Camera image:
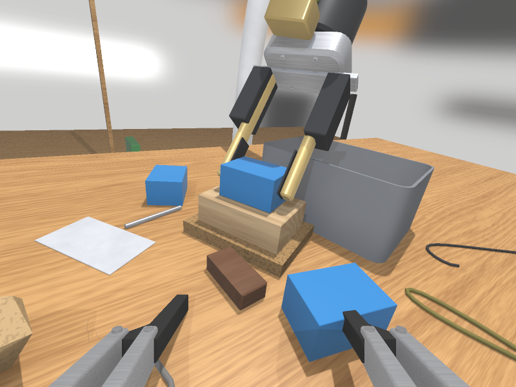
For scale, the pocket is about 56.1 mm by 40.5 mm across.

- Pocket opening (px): (254, 196)
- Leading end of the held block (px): (254, 196)
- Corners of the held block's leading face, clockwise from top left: (219, 195), (242, 183), (288, 198), (269, 213)
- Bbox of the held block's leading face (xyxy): [219, 183, 288, 213]
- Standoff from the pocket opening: 0.2 mm
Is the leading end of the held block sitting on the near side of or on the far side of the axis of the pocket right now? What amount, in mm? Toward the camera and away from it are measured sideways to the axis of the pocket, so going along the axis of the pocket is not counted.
Hard to tell from this view: somewhere between 6.0 mm to the near side and 5.0 mm to the far side. I'd look again from closer, or from another side.
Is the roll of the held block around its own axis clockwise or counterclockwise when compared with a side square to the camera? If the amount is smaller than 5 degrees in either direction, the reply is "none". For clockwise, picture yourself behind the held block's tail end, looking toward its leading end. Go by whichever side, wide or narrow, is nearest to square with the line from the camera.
Clockwise
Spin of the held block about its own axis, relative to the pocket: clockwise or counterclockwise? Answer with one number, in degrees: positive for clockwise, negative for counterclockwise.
0
